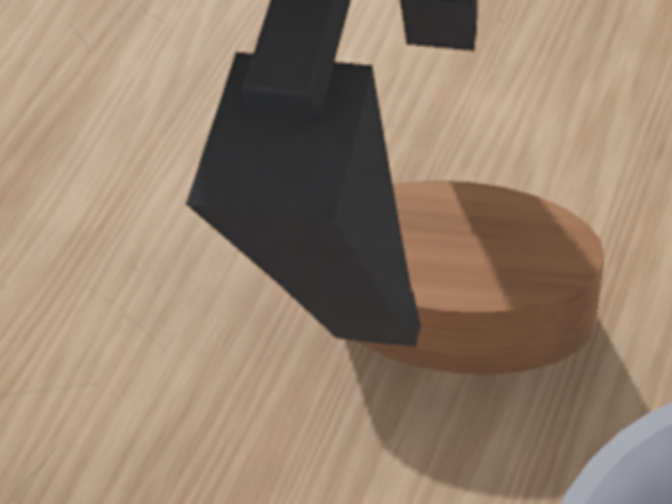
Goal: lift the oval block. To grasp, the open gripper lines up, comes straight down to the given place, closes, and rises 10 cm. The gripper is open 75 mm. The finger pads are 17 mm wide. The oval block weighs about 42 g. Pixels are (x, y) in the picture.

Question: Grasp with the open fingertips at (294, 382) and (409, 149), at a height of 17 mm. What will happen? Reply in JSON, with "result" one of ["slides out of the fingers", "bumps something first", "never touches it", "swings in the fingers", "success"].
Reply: {"result": "success"}
